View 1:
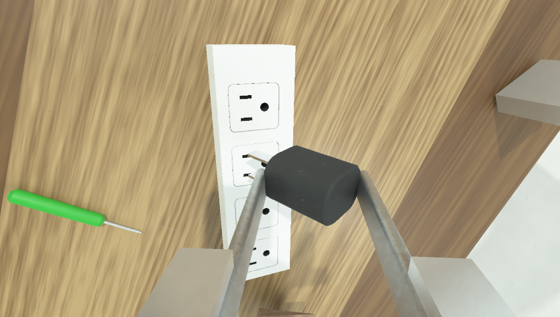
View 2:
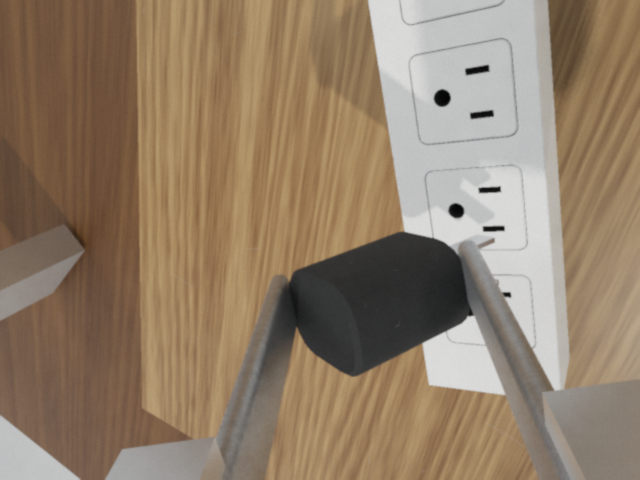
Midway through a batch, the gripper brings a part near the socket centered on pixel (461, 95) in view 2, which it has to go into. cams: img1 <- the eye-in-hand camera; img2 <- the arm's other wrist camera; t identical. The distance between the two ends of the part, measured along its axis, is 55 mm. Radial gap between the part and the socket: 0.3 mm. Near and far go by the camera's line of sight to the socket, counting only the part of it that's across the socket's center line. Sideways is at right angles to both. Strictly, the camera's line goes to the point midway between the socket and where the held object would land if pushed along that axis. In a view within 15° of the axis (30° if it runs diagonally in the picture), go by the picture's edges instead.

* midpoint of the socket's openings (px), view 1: [257, 212]
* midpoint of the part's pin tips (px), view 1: [258, 160]
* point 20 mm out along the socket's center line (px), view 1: [266, 230]
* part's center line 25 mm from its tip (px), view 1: [293, 174]
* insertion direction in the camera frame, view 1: [-0.34, -0.37, 0.87]
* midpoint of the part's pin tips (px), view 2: [475, 255]
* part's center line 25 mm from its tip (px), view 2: [410, 283]
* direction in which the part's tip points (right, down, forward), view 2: [0.84, -0.29, 0.45]
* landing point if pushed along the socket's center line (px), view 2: [486, 237]
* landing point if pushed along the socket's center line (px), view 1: [251, 151]
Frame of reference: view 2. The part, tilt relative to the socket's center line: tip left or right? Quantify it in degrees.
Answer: 30° right
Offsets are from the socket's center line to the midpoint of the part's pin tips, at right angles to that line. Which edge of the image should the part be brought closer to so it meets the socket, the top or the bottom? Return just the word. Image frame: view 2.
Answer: top
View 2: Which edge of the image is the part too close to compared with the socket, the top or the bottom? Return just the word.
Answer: bottom
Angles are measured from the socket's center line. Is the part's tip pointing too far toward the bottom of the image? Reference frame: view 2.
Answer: No
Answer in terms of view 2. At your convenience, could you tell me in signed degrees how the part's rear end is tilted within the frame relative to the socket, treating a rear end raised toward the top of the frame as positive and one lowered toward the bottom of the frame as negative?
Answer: -4°
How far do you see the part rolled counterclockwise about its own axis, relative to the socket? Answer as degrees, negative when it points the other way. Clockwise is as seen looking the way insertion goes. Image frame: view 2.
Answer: 1
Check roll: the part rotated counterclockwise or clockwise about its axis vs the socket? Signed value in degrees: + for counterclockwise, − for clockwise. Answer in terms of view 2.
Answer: 1
